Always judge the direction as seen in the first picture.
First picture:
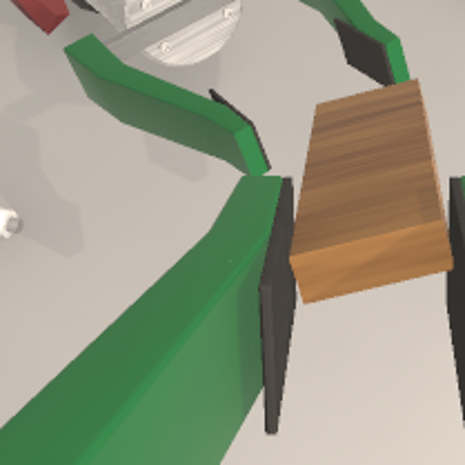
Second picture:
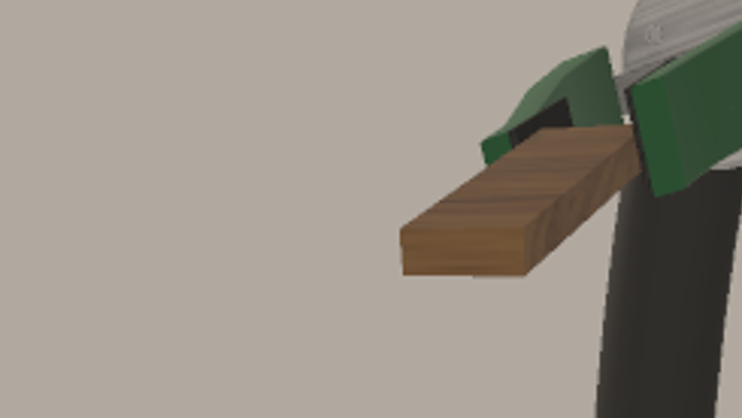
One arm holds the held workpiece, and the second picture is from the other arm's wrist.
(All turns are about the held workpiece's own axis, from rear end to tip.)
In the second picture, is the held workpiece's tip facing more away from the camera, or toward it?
Toward
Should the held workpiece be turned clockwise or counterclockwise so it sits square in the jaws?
Clockwise
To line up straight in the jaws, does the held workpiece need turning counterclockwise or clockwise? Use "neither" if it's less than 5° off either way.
Clockwise
